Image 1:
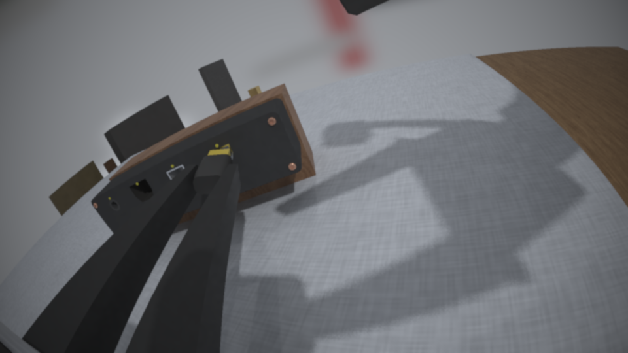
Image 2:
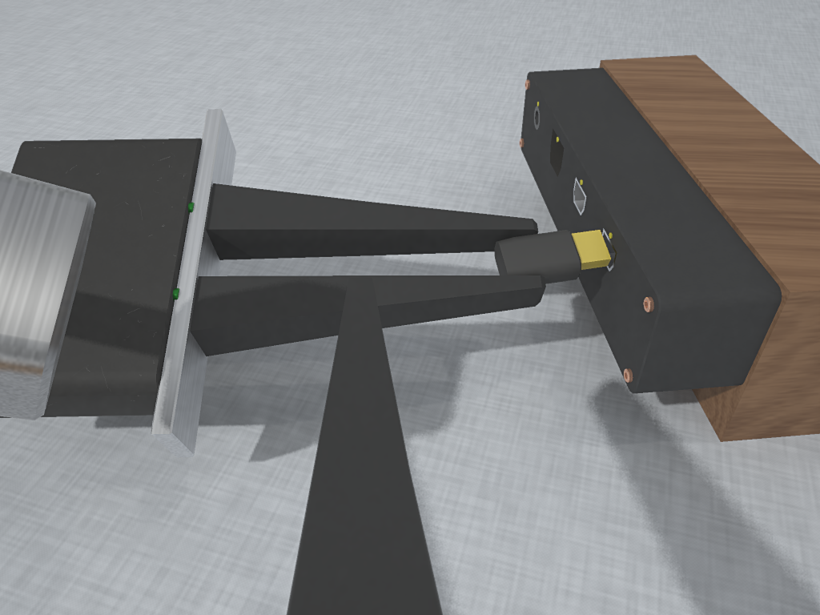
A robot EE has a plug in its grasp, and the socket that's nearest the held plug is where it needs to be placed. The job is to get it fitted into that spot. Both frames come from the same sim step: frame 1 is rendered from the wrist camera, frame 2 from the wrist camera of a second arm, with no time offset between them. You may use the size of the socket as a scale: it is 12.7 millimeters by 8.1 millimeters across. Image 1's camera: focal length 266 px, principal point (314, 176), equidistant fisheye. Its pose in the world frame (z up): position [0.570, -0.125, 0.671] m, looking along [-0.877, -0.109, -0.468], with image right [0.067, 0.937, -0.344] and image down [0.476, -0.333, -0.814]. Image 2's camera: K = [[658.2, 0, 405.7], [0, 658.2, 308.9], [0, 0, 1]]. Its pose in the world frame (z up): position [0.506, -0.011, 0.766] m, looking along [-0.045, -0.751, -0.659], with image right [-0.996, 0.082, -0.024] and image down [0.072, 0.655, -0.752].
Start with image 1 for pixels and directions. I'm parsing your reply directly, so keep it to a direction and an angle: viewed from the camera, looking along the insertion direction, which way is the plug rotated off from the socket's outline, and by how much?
clockwise 20°

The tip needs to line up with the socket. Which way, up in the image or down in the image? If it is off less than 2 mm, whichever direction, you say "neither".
neither

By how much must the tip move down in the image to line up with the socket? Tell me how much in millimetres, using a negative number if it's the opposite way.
+0.8

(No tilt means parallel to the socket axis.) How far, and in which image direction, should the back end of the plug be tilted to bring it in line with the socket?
5° to the left

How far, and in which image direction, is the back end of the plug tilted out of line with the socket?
5° to the right
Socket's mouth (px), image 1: (222, 155)
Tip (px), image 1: (220, 155)
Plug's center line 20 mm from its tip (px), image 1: (214, 169)
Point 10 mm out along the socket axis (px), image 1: (218, 162)
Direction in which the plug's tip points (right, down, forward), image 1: [-0.15, -0.46, 0.87]
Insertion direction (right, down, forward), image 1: [-0.07, -0.48, 0.88]
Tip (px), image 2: (603, 250)
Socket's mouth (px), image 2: (607, 251)
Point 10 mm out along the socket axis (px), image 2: (579, 253)
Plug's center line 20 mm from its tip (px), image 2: (547, 258)
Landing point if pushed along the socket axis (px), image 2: (608, 249)
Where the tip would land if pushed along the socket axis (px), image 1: (221, 153)
